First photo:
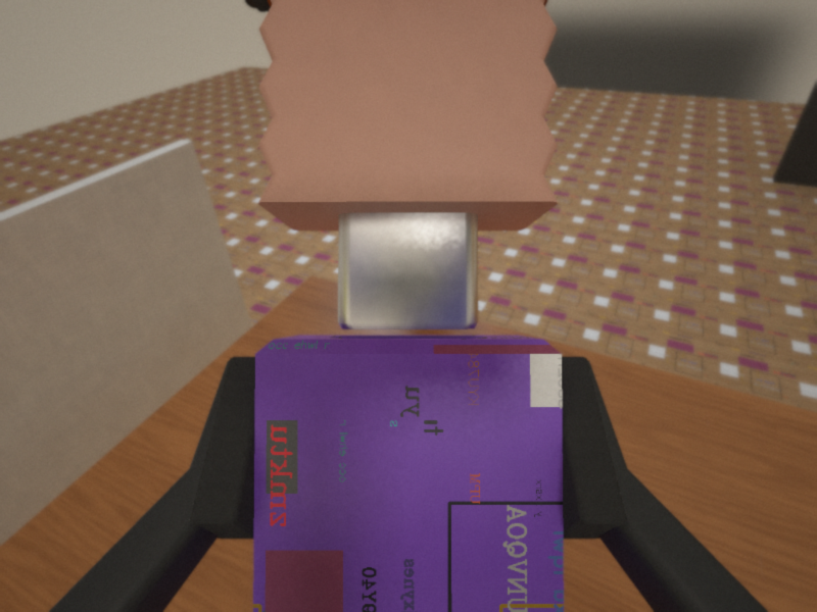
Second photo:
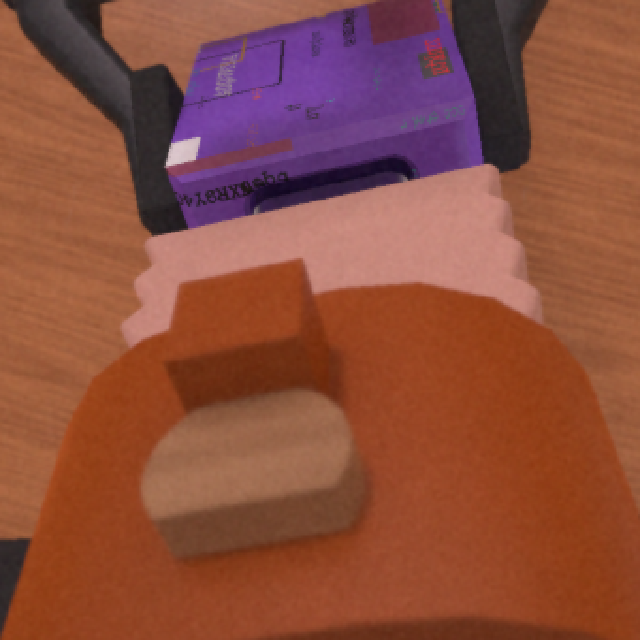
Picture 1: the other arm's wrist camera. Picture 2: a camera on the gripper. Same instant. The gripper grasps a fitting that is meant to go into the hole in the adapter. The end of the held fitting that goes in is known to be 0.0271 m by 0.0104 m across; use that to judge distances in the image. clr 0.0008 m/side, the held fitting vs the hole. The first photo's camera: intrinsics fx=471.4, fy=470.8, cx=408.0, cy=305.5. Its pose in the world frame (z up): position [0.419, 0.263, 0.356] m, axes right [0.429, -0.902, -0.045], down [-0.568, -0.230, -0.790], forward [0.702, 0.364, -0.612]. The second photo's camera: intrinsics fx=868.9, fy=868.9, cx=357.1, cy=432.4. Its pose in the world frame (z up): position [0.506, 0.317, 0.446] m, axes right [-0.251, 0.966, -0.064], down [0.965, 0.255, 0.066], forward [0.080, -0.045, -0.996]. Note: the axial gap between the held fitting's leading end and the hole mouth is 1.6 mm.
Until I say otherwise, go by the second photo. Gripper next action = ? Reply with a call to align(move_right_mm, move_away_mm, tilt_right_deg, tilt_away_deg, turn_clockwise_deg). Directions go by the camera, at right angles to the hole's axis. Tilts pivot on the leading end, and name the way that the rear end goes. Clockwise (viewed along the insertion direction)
align(0.0, 0.0, 0, 0, 0)

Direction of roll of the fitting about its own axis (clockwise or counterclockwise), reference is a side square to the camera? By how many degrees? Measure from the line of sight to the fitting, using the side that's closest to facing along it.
12 degrees counterclockwise

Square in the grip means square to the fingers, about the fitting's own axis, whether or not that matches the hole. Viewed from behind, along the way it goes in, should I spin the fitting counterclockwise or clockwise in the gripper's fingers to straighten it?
clockwise

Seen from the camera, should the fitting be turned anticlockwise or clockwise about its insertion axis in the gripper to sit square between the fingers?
Clockwise

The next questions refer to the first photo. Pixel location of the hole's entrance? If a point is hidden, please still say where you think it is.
[408, 336]

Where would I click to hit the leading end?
[408, 328]

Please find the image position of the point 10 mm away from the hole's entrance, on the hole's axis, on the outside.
[408, 286]

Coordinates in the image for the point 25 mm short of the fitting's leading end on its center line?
[408, 203]

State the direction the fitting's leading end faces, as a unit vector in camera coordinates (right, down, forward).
[0.00, 1.00, -0.02]

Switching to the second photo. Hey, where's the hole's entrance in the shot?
[334, 206]

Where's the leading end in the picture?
[334, 211]

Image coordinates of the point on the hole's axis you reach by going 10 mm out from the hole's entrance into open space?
[335, 236]

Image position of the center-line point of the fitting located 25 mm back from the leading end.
[337, 292]

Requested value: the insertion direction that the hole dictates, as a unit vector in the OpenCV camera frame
[-0.03, -0.68, 0.74]

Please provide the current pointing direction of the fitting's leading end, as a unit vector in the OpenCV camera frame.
[-0.04, -0.68, 0.74]

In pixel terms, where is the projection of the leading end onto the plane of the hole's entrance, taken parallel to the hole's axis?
[334, 206]

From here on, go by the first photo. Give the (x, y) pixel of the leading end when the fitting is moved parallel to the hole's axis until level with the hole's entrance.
[408, 336]
